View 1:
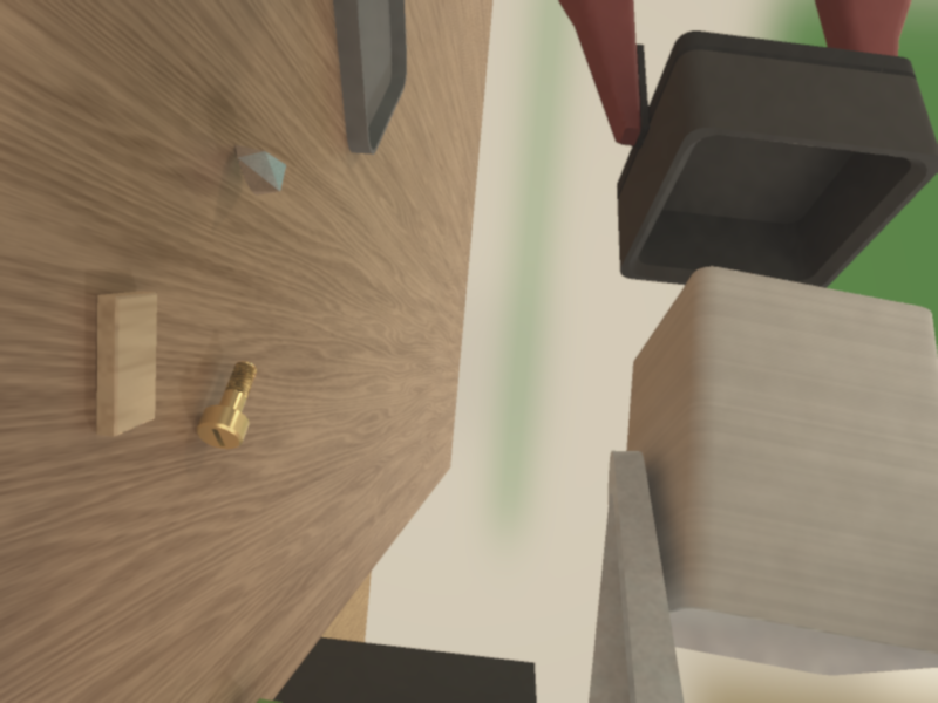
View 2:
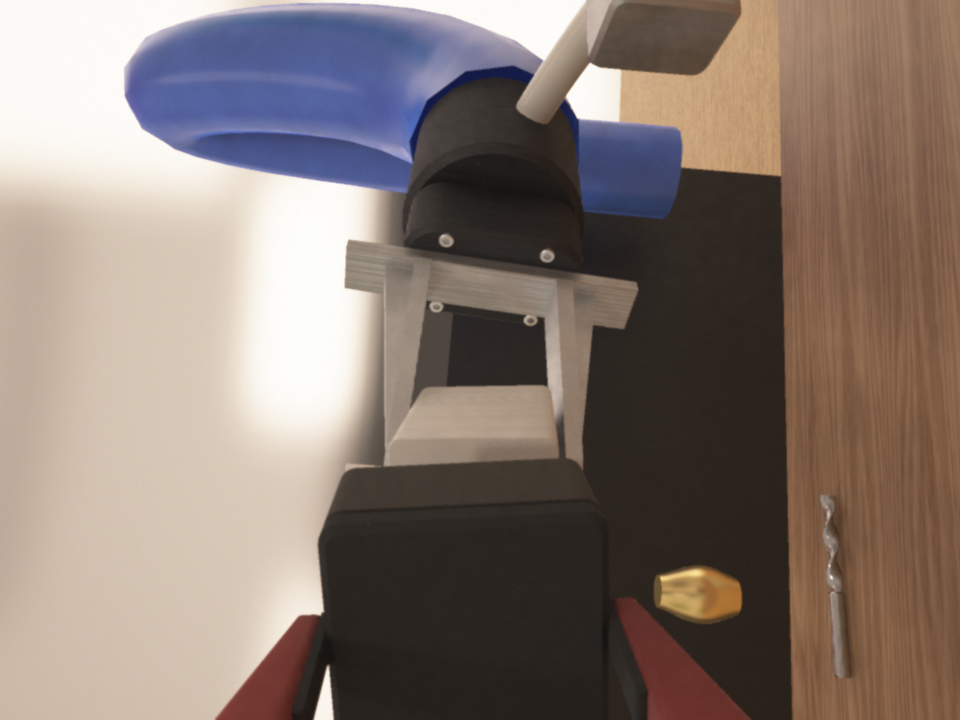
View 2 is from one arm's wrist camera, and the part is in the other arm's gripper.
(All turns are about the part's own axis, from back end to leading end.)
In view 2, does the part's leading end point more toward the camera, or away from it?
toward

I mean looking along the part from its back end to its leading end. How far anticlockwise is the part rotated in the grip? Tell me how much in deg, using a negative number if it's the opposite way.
-10

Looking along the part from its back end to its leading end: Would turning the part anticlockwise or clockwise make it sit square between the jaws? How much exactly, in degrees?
10° anticlockwise
